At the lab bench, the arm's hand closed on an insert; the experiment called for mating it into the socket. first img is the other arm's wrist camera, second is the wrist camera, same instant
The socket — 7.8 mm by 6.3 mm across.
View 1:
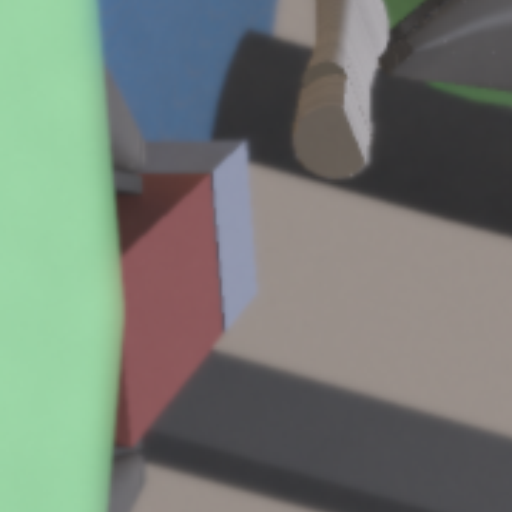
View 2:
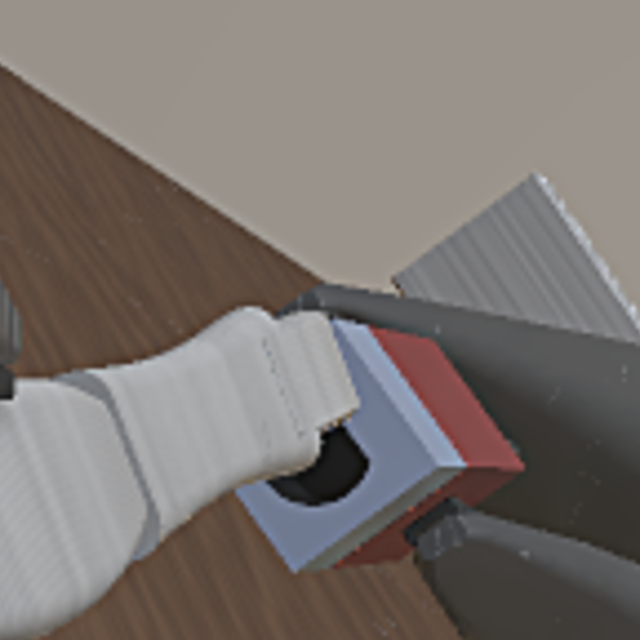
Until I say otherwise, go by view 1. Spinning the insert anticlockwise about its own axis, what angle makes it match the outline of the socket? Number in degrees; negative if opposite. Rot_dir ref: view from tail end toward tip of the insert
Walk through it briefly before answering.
Across its tip, its midline runs from (303, 152) to (363, 132)
Matched to the socket, that would run from (301, 143) to (366, 141)
So it's rolled about 17° clockwise
Answer: 17
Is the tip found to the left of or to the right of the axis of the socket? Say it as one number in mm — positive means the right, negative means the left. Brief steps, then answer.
Tip at (333, 142), socket at (173, 217)
Gap along the axis ≈ 24.4 mm
Pushed straight in, it lands at (267, 216)
Its miss has a component of 94.9 px to the right
Scale that way ≈ 13.53 px/mm
Offset = 94.9 / 13.53 = 7.0 mm
Answer: 7.0
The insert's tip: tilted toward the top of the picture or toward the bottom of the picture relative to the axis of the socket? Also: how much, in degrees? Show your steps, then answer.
Tip at (333, 142)
30 mm back along its center line: (345, 46)
If it were straight, that would be at (395, 73)
The difference has a component of 28.8 px toward the top of the picture
At about 10.2 px/mm, that's 28.8 / 10.2 = 2.8 mm
Its tail end leans asin(2.8 / 30) = 5° that way, so its tip points toward the bottom of the picture
Answer: 5 degrees down
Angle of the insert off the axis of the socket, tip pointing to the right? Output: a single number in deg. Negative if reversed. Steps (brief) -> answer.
Tip at (333, 142)
30 mm back along its center line: (345, 46)
If it were straight, that would be at (395, 73)
The difference has a component of 47.7 px to the left
At about 10.3 px/mm, that's 47.7 / 10.3 = 4.6 mm
Its tail end leans asin(4.6 / 30) = 9° that way, so its tip points to the right
Answer: 9
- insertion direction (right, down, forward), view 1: [0.00, 0.30, -0.96]
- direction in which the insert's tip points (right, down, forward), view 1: [0.15, 0.38, -0.91]
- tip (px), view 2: (313, 369)
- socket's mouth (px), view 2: (313, 445)
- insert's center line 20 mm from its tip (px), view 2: (198, 422)
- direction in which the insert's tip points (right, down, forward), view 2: [0.12, -0.19, 0.98]
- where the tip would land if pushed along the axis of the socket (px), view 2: (401, 382)
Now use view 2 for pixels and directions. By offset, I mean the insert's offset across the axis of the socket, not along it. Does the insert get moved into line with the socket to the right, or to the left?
left
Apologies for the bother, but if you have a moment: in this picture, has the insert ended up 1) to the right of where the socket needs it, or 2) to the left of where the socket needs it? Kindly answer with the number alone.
1
